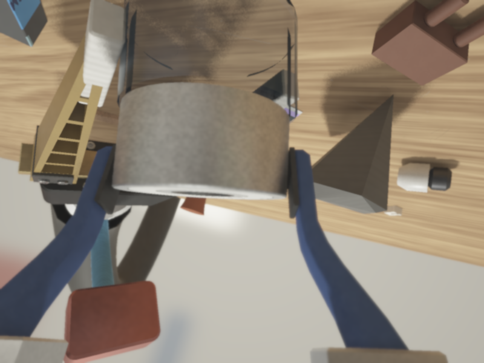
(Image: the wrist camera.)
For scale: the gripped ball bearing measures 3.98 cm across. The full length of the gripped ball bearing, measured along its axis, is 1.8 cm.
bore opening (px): x=210, y=115
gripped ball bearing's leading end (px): x=208, y=119
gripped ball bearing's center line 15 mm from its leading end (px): x=203, y=180
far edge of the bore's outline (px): x=209, y=135
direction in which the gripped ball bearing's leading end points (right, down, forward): [0.05, -0.99, 0.11]
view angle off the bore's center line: 72°
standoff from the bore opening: 1.8 mm
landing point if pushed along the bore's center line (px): x=208, y=112
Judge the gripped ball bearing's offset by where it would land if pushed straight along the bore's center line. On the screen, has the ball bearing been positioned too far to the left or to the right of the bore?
It has been positioned too far to the left.
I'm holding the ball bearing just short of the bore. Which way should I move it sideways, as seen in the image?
Right.
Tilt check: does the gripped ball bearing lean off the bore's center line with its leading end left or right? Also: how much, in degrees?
right, 2°
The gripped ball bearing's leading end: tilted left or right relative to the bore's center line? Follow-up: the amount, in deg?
right, 2°
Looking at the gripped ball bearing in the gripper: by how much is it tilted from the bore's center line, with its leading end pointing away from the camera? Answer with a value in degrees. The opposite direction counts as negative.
1
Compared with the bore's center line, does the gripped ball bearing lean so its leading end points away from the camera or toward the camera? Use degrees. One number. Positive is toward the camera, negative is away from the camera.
-1
